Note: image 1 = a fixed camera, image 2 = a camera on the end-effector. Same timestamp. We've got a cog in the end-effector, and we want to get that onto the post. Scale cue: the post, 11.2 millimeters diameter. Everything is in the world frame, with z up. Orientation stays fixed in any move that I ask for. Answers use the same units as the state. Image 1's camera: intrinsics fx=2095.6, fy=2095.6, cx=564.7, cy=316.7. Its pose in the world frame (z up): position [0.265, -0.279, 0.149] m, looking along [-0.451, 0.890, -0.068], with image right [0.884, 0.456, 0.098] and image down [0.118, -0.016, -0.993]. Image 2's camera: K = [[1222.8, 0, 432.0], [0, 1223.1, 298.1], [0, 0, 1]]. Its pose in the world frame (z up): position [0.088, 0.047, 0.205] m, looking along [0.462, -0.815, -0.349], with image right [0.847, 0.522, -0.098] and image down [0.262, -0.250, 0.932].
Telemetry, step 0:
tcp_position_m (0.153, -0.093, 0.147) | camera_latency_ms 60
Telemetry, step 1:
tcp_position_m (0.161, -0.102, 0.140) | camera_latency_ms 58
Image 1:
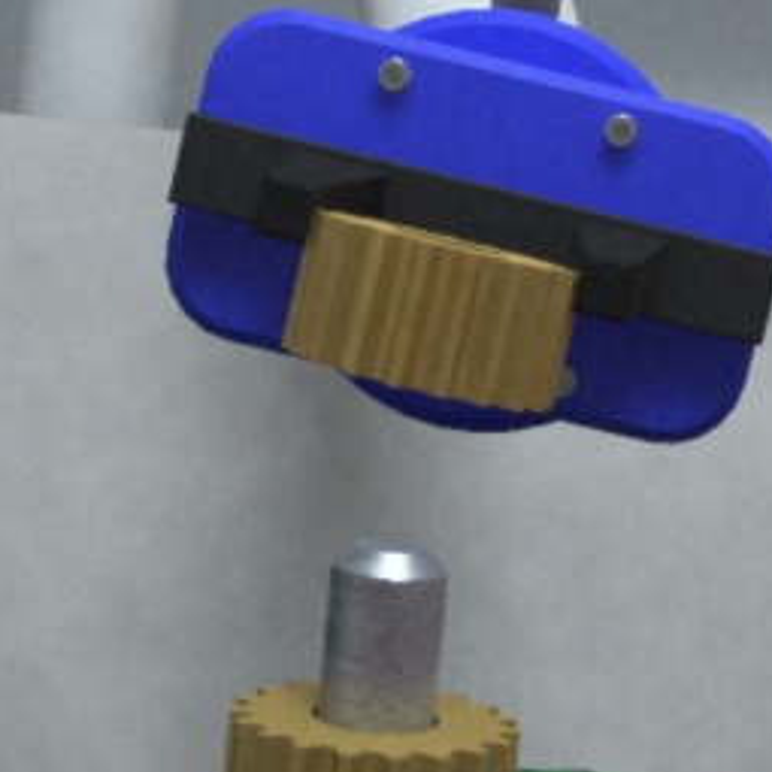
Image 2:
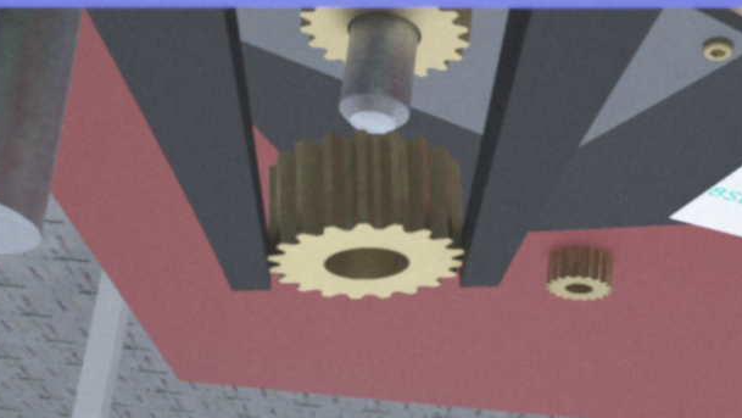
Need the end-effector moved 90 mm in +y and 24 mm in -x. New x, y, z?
(0.137, -0.012, 0.140)
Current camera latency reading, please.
58 ms
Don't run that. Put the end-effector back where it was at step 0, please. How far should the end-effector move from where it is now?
(-0.008, 0.009, 0.007)
